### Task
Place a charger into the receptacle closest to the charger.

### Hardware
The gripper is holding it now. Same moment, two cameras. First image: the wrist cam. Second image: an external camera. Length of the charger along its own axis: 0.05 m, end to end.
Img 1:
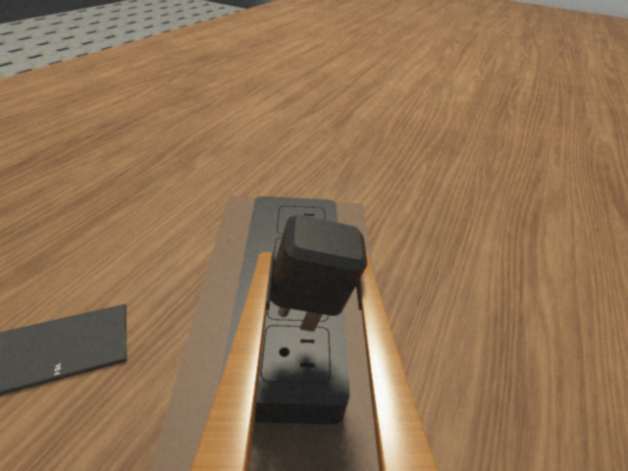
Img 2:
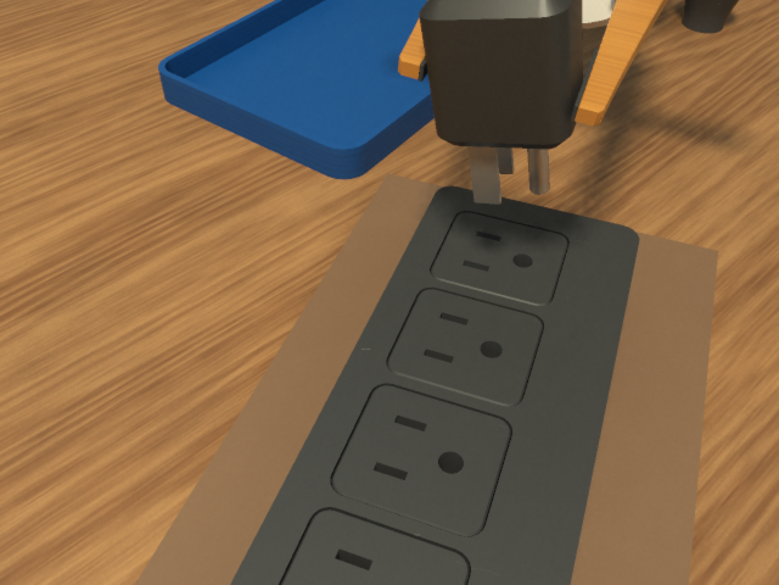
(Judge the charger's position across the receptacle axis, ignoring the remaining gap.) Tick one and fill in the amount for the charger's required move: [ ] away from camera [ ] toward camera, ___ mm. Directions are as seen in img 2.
Away from camera, 4 mm
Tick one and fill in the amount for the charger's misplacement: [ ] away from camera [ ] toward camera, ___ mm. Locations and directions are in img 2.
Toward camera, 4 mm
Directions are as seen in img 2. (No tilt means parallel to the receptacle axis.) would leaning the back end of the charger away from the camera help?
no
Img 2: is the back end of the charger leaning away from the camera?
yes
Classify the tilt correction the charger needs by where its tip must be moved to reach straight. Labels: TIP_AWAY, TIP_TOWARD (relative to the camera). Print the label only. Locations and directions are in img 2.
TIP_AWAY
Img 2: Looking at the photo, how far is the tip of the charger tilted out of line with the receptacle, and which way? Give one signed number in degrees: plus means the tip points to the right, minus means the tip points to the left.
12°
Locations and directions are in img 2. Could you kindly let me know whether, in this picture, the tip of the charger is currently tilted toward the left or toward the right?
The tip is tilted toward the right.
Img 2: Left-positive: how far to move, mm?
1 mm
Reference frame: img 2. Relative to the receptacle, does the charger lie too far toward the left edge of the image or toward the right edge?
It lies too far toward the right edge.
